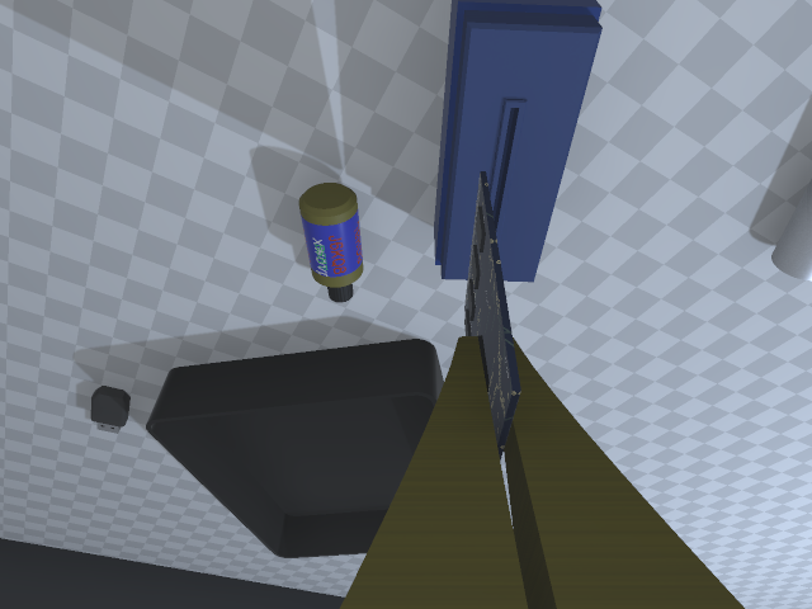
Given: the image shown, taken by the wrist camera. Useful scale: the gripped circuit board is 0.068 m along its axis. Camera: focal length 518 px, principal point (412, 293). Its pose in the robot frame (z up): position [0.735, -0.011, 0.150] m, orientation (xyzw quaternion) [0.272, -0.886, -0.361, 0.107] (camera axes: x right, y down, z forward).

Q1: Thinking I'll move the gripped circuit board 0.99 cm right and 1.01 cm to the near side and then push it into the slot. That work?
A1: Not yet. Tilt the gripped circuit board's rear end 4 deg to the near side, pivoting on its leading end. Twist it 2 deg clockwise, as seen from its rear end. Then make that move, and slide it straight in.
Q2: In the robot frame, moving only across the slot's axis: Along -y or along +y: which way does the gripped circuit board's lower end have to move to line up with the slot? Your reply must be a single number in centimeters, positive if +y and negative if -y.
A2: -1.42
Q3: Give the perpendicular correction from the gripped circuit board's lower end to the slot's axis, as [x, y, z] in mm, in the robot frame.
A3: [0.6, -14.2, 0.0]
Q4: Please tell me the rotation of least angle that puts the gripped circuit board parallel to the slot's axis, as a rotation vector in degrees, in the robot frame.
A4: [3, 3, 0]
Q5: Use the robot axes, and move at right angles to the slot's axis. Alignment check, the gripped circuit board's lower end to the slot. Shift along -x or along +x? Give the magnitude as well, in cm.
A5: +x, 0.06 cm
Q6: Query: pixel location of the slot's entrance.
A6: (498, 198)
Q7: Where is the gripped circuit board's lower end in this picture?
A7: (473, 248)
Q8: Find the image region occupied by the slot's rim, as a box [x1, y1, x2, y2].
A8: [483, 108, 519, 268]
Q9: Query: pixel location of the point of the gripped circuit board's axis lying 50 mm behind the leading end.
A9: (489, 387)
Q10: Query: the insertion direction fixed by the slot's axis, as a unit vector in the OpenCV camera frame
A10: [0.01, -0.70, 0.72]
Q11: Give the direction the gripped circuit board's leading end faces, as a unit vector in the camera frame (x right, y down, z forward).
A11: [0.00, -0.74, 0.67]
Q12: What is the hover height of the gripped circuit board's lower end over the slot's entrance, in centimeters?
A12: 0.93 cm
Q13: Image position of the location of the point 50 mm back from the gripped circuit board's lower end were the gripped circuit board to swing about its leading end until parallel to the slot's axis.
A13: (489, 379)
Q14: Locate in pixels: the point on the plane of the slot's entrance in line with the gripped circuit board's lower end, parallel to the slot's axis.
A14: (471, 230)
